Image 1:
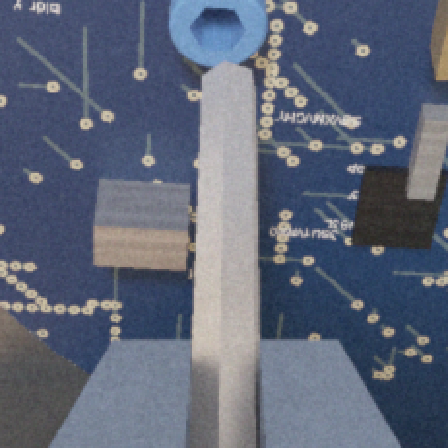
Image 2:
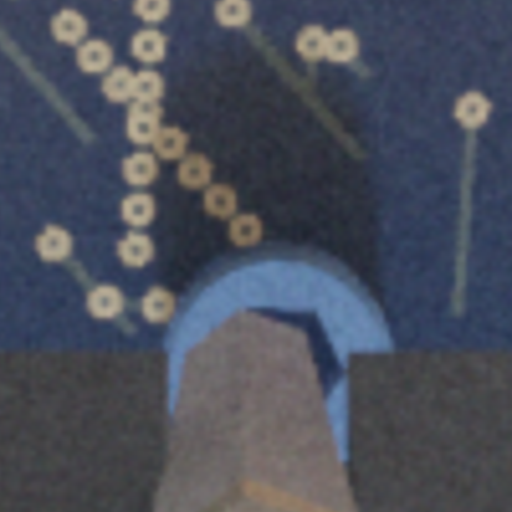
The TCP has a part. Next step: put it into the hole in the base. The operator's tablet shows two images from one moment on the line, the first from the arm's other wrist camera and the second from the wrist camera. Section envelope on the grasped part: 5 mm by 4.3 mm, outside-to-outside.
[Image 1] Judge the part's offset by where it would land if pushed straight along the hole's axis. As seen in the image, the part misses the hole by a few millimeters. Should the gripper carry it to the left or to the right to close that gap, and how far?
To the left, 1.1 mm
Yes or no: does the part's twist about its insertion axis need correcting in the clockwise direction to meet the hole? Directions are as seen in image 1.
No
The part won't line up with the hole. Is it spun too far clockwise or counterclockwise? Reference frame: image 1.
It's spun 17.0° too far clockwise.
